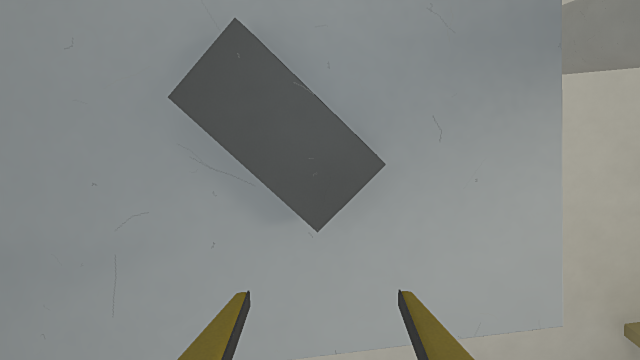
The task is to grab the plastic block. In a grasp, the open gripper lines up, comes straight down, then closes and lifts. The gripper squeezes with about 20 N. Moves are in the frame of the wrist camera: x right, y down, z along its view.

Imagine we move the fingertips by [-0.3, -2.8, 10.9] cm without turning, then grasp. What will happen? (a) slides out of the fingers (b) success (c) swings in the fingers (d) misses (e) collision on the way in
a

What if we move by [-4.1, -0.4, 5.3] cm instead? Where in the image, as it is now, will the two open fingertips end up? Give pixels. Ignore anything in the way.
[183, 254] and [286, 253]

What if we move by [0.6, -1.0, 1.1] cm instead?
[271, 260] and [407, 259]

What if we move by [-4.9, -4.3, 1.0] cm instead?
[118, 167] and [253, 166]

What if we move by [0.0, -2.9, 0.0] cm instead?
[250, 207] and [397, 206]
